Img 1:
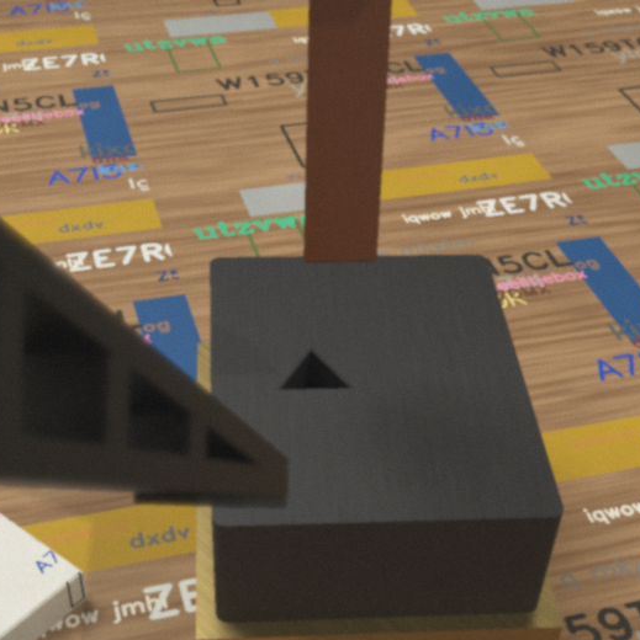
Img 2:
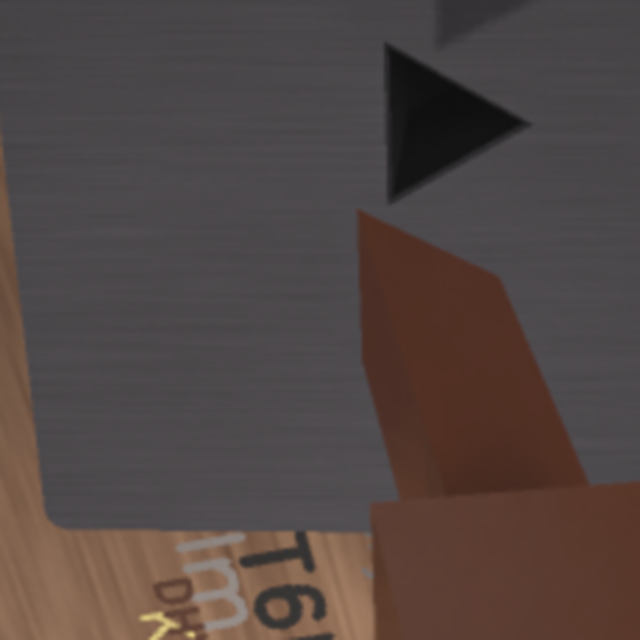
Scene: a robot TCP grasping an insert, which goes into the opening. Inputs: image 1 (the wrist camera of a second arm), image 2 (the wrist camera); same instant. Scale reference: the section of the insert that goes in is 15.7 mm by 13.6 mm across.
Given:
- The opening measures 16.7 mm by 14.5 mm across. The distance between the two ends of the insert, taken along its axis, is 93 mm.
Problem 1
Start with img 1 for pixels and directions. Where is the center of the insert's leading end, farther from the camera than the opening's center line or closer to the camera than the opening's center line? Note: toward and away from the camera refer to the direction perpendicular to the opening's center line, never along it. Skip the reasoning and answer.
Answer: closer
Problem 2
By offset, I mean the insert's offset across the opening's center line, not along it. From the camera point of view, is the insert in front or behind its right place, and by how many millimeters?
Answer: In front, 0.8 mm
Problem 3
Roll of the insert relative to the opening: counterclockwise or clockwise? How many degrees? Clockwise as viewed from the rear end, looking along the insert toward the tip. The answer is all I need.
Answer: 0°
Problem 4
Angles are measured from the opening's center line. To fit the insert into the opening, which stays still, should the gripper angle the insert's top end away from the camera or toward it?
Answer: Angle the top end 11 degrees toward the camera.
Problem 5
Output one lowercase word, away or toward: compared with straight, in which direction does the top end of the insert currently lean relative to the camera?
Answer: away
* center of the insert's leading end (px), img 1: x=338, y=255
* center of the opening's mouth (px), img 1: x=313, y=374
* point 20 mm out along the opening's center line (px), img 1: x=316, y=306
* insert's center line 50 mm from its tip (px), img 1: x=347, y=13
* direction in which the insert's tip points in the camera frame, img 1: [-0.02, 0.83, 0.55]
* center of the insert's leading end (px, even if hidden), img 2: x=405, y=280
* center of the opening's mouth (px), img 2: x=434, y=124
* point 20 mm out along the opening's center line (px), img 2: x=425, y=188
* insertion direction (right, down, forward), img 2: [0.06, -0.51, 0.86]
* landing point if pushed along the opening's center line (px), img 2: x=423, y=160
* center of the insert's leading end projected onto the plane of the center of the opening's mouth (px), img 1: x=330, y=377
